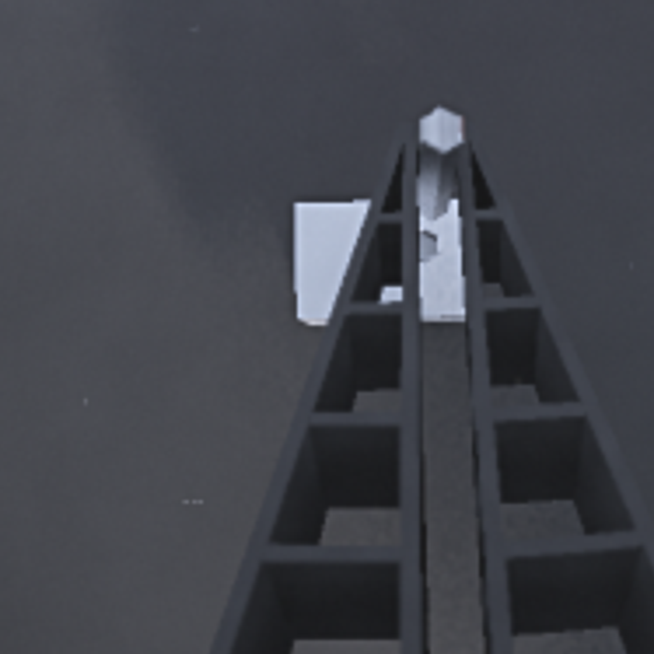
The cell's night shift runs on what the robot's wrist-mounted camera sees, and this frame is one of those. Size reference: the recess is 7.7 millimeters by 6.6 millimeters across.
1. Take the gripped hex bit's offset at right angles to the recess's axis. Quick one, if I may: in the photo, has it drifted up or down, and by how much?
Up, 1.8 mm
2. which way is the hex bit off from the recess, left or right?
right
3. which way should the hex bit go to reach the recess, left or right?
left
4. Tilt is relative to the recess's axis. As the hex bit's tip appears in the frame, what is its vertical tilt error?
Tip tilted down
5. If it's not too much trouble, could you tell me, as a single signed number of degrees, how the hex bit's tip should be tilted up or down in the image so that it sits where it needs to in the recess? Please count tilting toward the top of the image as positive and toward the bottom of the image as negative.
+2°
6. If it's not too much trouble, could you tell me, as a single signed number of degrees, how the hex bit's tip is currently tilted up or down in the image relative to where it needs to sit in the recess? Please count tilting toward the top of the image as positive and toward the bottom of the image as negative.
-2°
